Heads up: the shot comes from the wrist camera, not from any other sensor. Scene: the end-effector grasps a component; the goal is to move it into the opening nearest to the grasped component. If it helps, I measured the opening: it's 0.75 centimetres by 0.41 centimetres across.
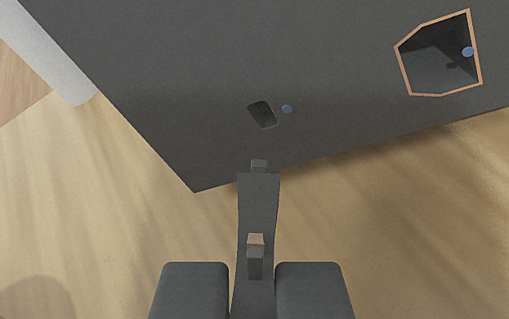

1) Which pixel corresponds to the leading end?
(259, 168)
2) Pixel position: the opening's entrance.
(262, 115)
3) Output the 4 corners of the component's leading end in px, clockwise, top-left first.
(251, 158), (268, 159), (267, 178), (251, 177)
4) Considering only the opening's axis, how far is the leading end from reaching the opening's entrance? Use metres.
0.0102 m
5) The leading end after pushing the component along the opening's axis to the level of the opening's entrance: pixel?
(258, 128)
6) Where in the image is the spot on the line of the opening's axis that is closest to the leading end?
(264, 156)
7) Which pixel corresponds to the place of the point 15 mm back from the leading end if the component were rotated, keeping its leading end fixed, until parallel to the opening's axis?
(261, 240)
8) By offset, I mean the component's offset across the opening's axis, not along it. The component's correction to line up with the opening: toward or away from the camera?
Toward
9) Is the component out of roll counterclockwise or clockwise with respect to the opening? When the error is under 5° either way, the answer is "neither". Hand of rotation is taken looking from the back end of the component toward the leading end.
clockwise
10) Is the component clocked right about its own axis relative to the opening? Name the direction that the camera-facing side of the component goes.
yes
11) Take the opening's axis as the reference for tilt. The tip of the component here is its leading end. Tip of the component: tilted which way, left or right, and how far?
3° to the right
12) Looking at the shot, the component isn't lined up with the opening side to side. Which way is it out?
Left
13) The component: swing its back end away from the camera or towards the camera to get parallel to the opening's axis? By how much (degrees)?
5° towards
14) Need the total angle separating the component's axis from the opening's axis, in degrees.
6
